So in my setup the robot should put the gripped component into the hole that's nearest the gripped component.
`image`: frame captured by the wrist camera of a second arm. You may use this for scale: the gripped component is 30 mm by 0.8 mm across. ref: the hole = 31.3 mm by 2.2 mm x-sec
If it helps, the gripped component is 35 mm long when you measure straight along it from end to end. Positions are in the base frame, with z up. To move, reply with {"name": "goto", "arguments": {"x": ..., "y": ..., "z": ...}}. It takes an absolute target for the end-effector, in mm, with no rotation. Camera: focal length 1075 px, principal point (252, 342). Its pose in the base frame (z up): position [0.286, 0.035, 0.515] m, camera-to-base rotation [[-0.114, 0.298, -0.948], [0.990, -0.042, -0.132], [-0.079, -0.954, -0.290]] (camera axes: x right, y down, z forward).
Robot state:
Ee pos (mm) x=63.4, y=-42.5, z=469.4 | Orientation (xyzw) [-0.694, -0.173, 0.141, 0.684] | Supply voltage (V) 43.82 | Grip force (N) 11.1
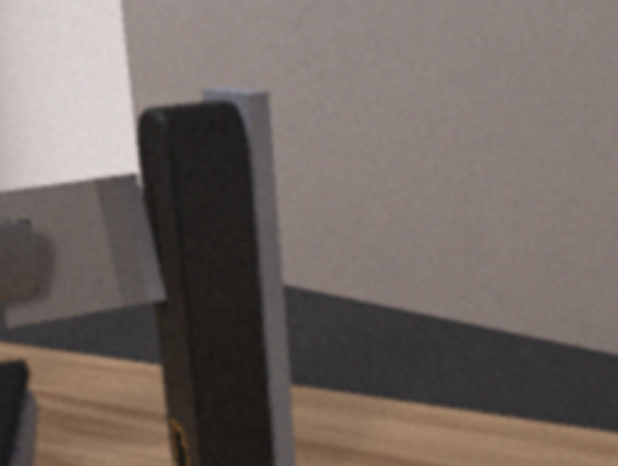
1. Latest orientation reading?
[-0.694, -0.173, 0.141, 0.684]
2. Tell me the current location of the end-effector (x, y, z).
x=63.4, y=-42.5, z=469.4
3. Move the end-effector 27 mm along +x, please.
{"name": "goto", "arguments": {"x": 90.4, "y": -42.5, "z": 469.4}}
